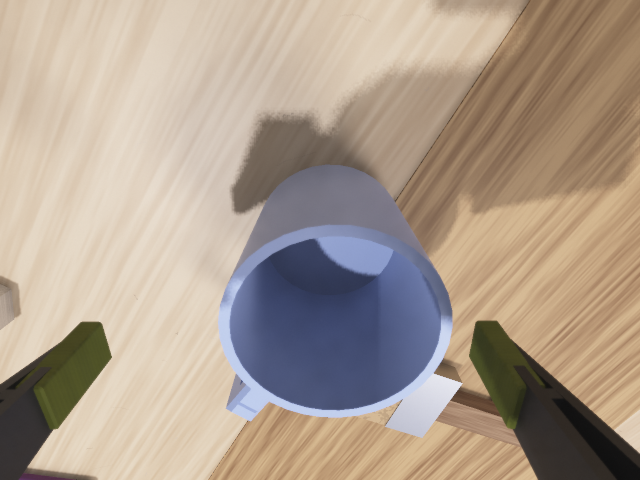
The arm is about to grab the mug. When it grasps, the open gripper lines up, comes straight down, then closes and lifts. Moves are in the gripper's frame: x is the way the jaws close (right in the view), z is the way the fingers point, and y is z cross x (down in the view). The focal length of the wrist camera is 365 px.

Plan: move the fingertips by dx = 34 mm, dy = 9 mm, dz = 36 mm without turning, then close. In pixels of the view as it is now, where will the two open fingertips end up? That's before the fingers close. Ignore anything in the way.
(246, 299) and (519, 298)

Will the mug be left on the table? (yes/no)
yes

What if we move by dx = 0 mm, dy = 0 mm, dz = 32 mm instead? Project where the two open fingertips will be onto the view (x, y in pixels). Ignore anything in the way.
(153, 285) and (439, 284)

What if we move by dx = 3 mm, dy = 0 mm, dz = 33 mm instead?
(161, 283) and (445, 282)

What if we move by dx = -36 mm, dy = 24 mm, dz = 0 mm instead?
(13, 399) and (346, 398)

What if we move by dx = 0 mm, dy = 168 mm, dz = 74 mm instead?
(227, 472) and (389, 472)

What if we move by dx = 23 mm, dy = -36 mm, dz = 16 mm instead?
(186, 206) and (549, 204)

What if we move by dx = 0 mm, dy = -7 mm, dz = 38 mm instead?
(157, 261) and (436, 260)

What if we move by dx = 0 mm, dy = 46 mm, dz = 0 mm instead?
(139, 447) and (450, 447)
